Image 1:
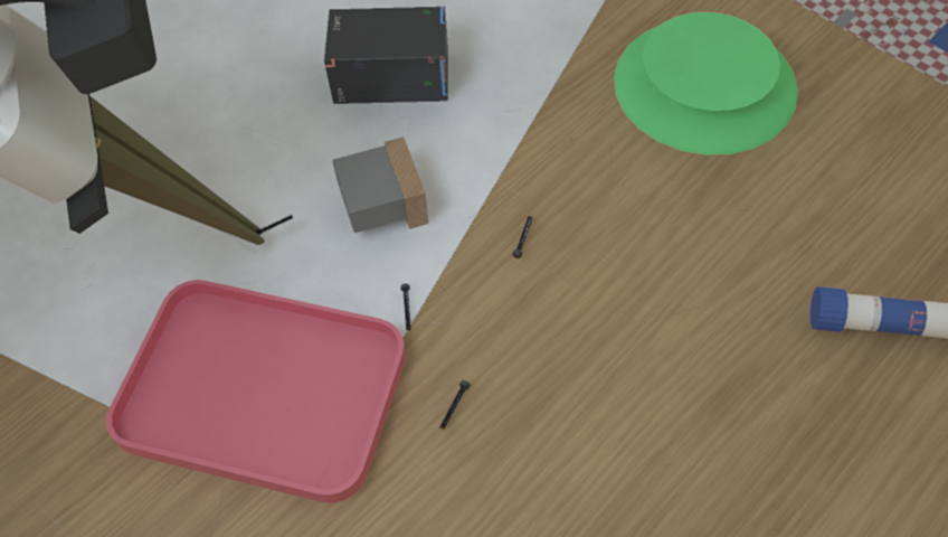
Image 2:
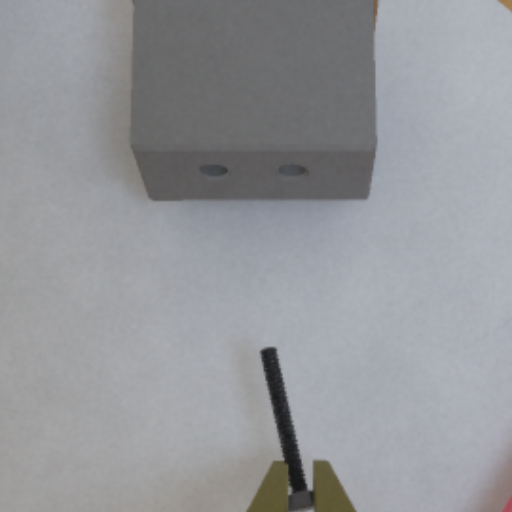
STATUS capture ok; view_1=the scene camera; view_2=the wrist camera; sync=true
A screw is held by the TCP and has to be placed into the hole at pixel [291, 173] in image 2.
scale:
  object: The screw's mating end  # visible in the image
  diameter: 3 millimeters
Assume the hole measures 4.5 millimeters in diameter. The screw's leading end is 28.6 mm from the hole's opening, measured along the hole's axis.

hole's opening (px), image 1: (345, 203)
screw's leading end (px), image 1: (292, 216)
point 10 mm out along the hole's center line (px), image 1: (327, 208)
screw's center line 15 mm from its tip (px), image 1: (266, 228)
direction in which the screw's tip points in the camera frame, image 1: [0.86, -0.44, 0.25]
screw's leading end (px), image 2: (268, 349)
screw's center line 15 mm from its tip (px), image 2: (287, 438)
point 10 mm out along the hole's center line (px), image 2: (292, 230)
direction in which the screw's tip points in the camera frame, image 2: [-0.22, -0.96, 0.16]
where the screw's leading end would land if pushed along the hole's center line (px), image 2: (267, 184)
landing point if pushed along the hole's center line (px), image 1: (344, 201)

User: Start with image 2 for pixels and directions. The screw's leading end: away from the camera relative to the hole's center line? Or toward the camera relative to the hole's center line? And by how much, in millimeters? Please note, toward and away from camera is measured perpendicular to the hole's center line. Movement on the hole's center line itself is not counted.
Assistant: 4.1 mm away

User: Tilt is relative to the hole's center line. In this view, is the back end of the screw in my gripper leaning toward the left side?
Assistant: No

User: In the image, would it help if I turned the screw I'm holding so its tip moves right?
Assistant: Yes

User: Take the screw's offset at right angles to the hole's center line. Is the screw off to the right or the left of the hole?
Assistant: It's off to the left.

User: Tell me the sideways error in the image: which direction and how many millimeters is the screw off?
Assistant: Left, 4.0 mm

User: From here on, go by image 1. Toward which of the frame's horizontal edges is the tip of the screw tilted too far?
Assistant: Toward the top edge

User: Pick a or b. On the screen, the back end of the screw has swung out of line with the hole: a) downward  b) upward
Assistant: a
